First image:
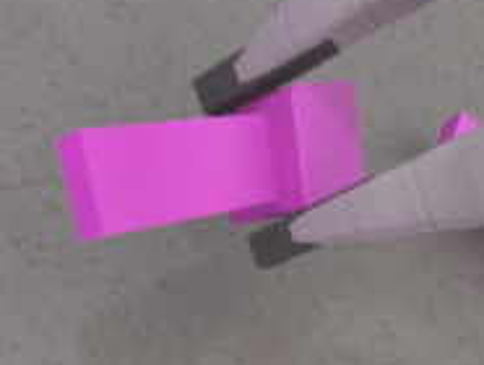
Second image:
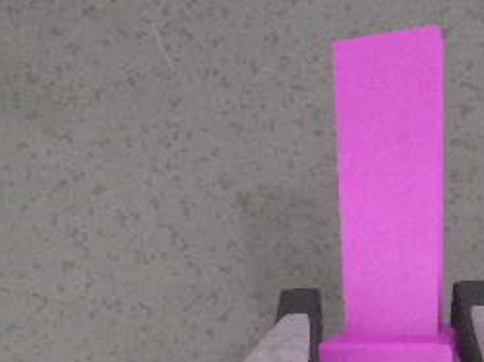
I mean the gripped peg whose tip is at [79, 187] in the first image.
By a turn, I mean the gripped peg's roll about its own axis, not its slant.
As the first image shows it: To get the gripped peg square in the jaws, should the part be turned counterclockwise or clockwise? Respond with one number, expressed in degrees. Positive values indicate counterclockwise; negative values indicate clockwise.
15
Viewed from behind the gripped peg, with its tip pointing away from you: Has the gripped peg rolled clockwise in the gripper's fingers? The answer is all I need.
no
